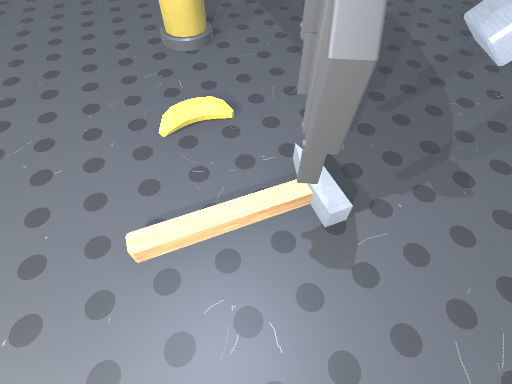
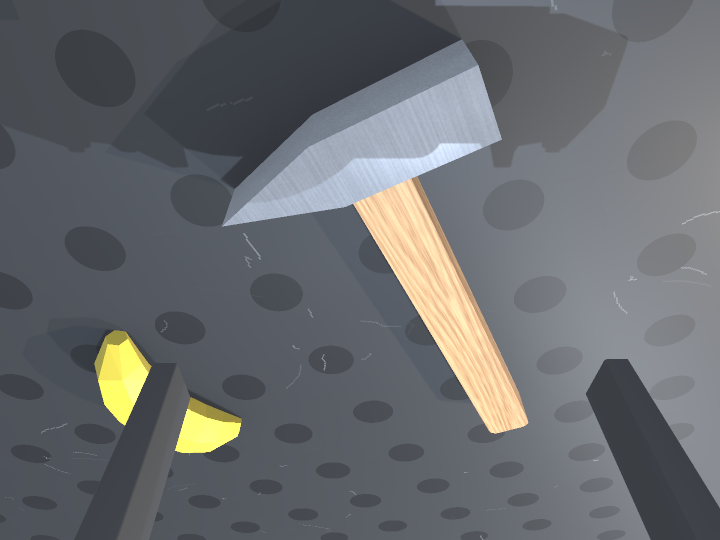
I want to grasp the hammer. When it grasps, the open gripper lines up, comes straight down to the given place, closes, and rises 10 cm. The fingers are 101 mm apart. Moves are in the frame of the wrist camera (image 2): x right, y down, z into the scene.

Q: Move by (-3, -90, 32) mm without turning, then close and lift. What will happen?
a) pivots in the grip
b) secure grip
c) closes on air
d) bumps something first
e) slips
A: e
